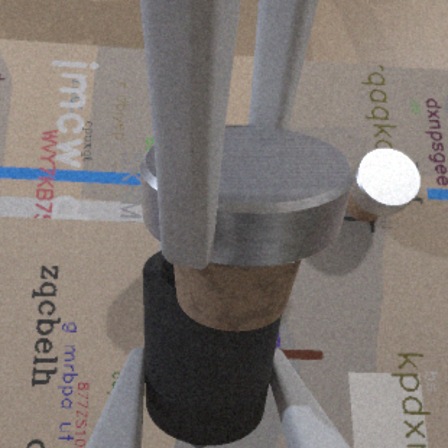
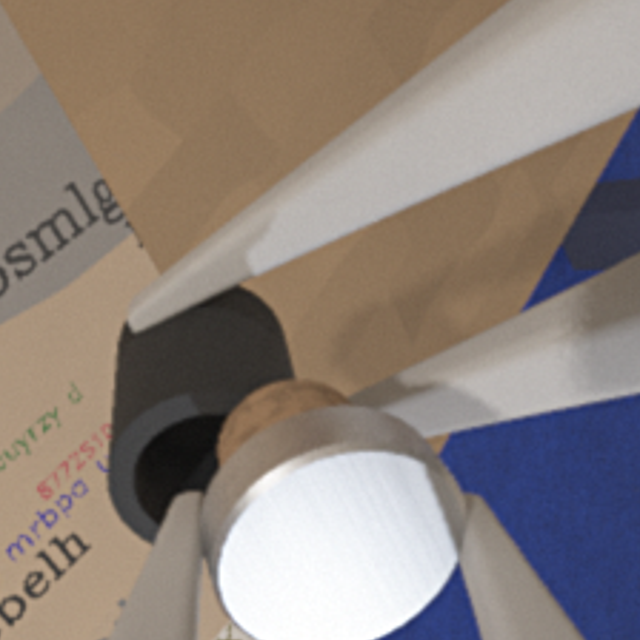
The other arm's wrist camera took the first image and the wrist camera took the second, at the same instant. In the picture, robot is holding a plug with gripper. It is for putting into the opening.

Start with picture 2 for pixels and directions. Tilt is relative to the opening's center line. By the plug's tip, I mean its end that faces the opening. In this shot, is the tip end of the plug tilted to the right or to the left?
It's tilted to the left.
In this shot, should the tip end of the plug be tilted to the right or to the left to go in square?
It should be tilted to the right.
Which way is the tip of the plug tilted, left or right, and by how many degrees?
Left, 8 degrees
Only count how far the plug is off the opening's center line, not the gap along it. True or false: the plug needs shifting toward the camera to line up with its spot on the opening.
False
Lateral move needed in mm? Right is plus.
-13 mm
